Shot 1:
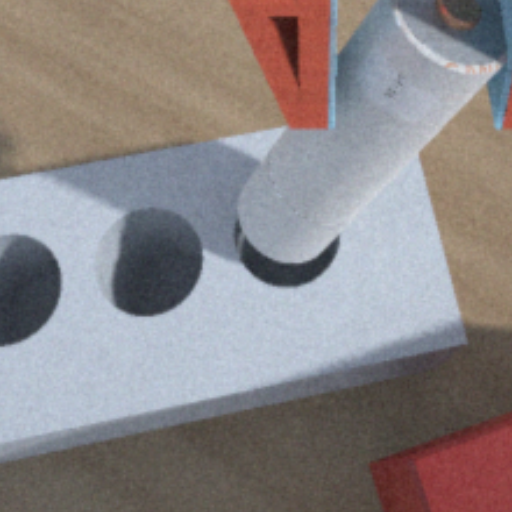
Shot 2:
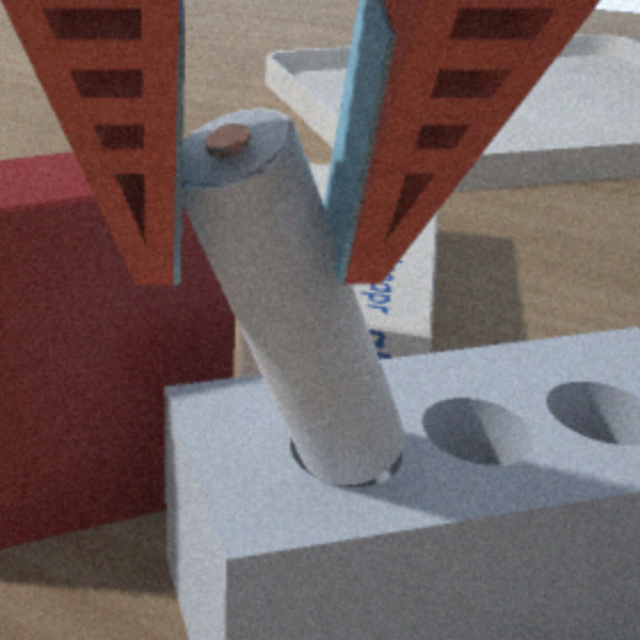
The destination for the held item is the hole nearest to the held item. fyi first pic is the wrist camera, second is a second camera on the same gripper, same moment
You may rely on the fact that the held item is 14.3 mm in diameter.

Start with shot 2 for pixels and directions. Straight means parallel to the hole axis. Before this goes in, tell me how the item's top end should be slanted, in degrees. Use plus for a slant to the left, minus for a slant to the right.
-18°
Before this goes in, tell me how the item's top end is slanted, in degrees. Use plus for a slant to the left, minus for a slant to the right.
+18°
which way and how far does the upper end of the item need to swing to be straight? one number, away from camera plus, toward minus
+16°
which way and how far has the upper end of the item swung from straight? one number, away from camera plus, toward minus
-16°
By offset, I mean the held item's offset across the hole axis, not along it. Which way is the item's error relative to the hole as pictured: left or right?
Right
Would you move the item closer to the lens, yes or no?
No
